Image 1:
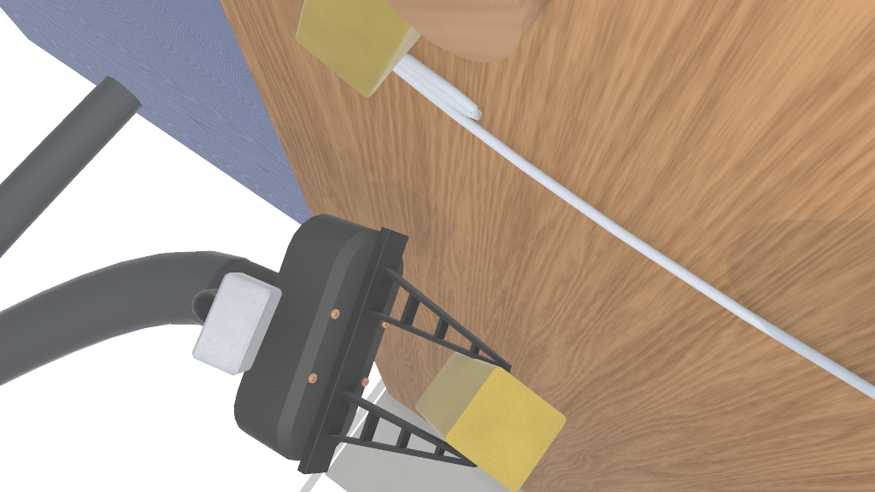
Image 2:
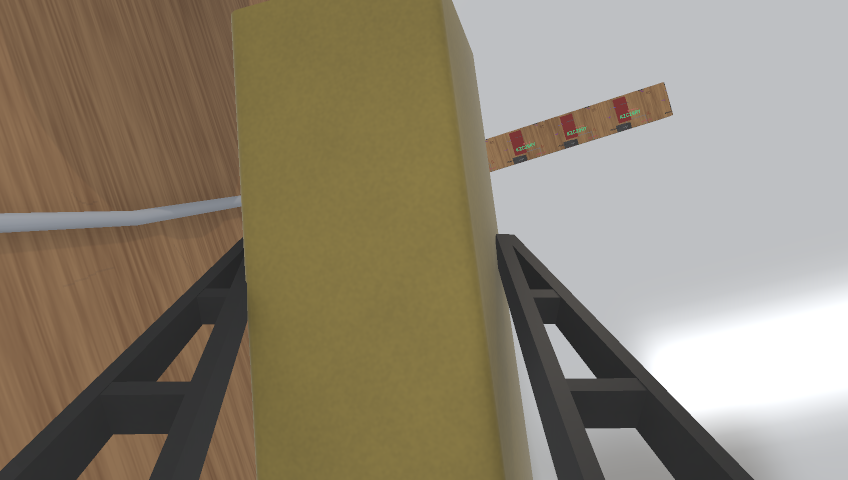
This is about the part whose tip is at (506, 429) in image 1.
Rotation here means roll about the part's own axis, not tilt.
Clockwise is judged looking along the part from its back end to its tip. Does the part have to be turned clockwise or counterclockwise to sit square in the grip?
Clockwise

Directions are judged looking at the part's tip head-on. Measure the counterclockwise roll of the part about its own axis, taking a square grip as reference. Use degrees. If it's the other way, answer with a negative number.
-19
